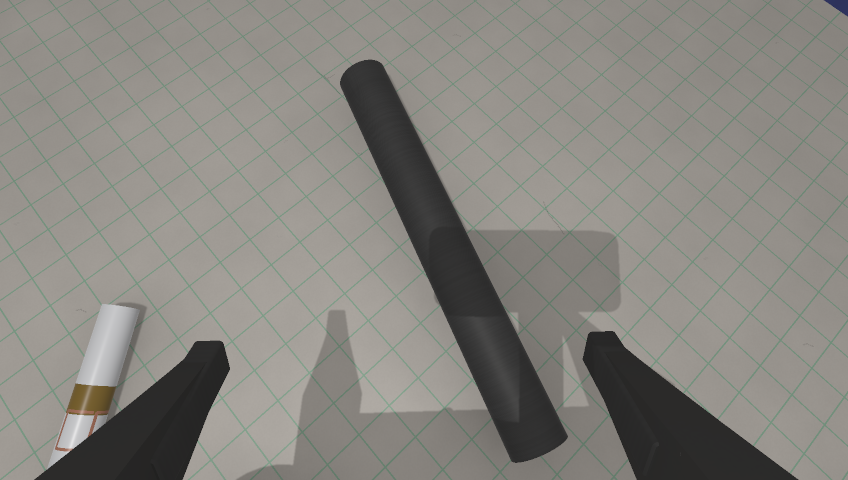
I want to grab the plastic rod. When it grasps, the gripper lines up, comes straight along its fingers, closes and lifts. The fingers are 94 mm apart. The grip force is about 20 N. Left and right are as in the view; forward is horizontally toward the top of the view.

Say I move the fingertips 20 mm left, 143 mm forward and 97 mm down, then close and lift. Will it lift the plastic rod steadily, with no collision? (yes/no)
no
